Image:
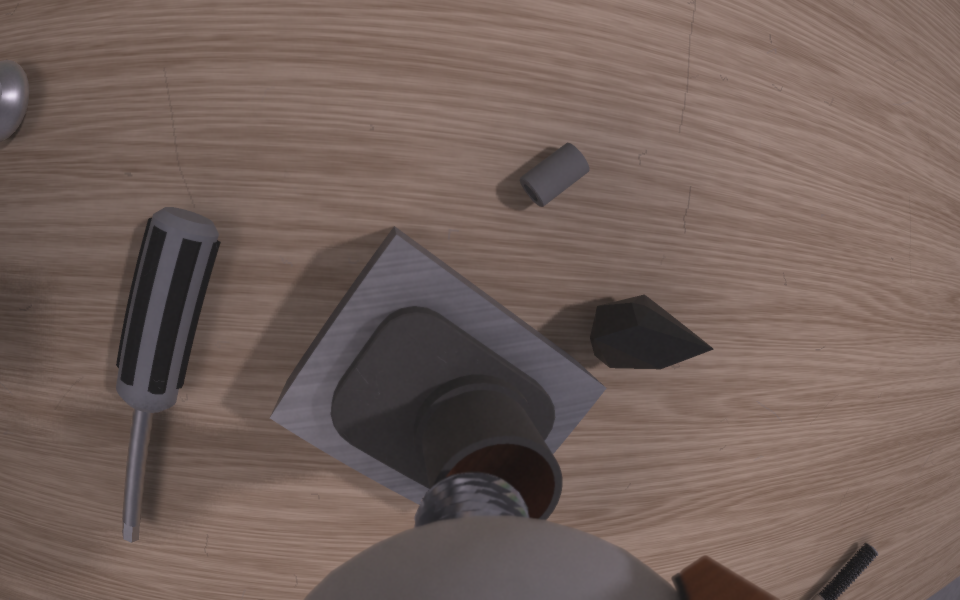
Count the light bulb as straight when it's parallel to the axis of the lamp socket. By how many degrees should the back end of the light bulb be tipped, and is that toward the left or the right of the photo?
4.7°, toward the right.

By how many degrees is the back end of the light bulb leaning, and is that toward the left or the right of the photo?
4.7°, toward the left.

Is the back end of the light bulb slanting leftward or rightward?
It slants leftward.

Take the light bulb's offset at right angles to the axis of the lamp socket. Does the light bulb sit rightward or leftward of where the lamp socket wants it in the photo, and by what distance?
Leftward, 7.8 mm

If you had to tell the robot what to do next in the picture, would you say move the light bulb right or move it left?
I'd say move it right.

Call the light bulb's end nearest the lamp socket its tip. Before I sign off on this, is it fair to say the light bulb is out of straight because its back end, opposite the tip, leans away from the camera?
No

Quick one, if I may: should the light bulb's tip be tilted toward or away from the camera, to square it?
Toward

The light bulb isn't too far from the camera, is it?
Yes, it is.

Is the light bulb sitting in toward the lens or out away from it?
out

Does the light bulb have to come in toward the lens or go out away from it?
in
